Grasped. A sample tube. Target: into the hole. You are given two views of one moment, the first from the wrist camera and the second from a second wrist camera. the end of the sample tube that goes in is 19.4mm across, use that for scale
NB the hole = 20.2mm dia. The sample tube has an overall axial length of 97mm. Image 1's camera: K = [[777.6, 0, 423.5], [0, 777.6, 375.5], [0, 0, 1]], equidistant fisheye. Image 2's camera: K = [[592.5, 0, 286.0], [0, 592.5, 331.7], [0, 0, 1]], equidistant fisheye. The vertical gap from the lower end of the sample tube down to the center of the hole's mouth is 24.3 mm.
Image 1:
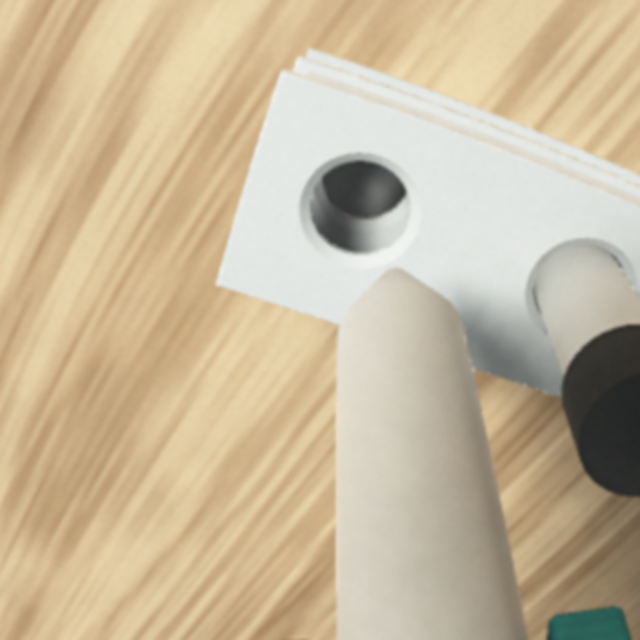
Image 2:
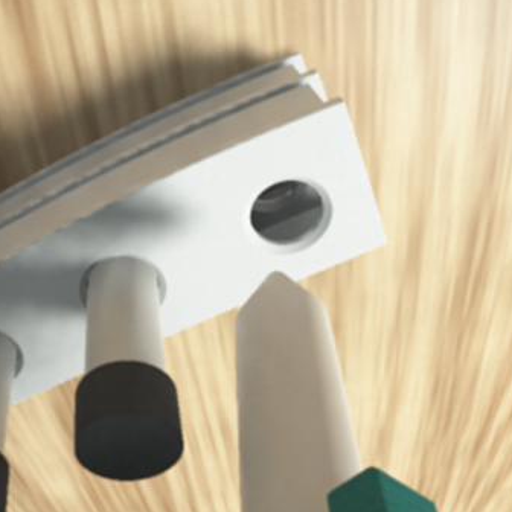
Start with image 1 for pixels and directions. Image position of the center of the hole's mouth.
(359, 211)
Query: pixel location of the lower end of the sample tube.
(395, 279)
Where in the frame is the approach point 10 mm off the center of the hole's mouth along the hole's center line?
(357, 228)
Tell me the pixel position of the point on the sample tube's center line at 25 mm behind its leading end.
(404, 369)
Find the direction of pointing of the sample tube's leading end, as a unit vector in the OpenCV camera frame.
[-0.08, -0.62, 0.78]
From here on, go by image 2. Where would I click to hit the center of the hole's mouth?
(288, 217)
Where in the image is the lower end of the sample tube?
(276, 279)
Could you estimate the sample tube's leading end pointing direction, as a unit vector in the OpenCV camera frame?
[-0.08, -0.62, 0.78]
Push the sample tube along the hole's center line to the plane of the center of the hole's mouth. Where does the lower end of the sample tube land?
(257, 224)
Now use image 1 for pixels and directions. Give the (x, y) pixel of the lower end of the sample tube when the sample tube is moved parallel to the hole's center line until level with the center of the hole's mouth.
(396, 233)
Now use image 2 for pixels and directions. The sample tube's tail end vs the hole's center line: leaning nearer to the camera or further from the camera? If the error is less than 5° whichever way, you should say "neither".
nearer
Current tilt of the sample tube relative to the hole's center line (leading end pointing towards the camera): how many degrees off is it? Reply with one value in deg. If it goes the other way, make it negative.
-7
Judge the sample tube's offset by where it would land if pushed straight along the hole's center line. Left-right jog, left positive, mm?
-8 mm
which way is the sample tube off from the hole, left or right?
left
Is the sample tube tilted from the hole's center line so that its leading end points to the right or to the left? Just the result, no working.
right
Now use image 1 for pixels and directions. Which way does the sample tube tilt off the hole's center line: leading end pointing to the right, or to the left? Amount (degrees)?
4° left
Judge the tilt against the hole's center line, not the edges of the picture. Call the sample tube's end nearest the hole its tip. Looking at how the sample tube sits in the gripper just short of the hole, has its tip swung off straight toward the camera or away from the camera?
Its tip has swung 8° toward the camera.
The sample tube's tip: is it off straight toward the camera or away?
Toward, by 8°.
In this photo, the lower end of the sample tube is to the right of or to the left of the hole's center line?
right
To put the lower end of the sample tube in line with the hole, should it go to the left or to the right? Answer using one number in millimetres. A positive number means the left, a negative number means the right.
8
